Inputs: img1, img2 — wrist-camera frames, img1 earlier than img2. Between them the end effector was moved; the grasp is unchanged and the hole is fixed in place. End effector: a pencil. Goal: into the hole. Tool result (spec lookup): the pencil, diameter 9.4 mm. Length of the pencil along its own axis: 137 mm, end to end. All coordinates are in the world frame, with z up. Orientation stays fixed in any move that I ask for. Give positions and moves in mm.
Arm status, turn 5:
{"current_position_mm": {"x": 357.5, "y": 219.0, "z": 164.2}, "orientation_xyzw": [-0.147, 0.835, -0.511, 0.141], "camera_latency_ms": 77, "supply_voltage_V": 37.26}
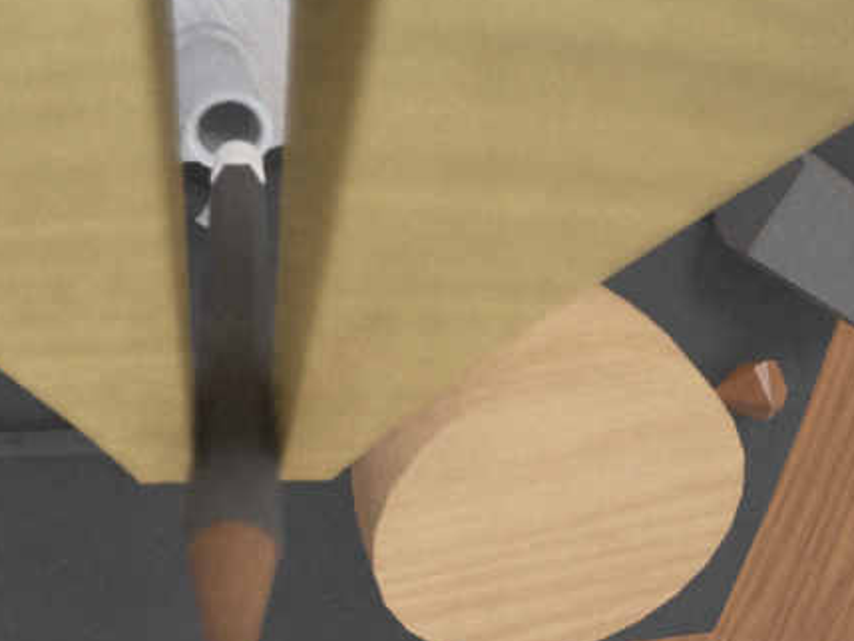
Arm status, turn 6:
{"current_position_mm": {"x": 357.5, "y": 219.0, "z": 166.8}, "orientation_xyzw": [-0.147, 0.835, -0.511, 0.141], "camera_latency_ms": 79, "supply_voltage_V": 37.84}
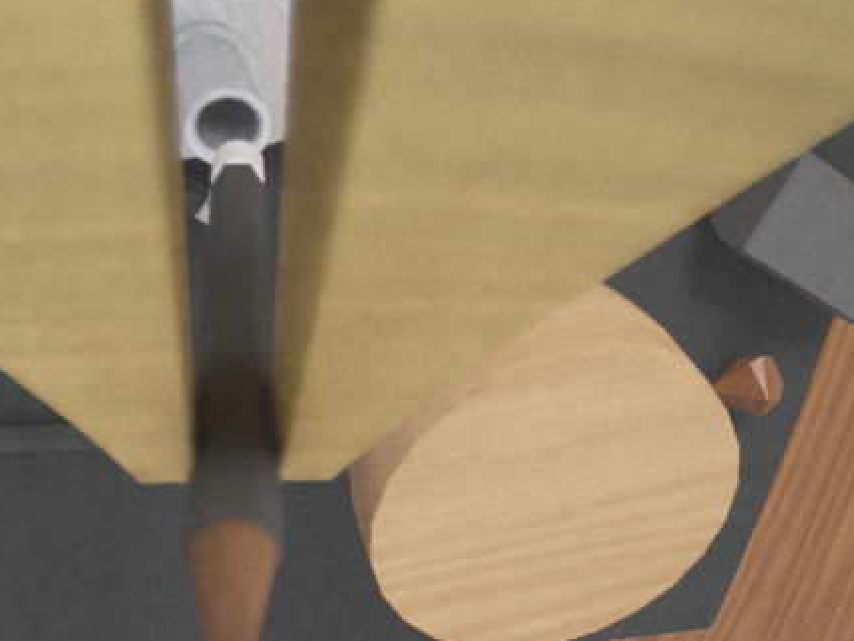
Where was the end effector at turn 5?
{"x": 357.5, "y": 219.0, "z": 164.2}

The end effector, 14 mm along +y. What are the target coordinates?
{"x": 357.5, "y": 233.0, "z": 166.8}

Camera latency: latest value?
79 ms
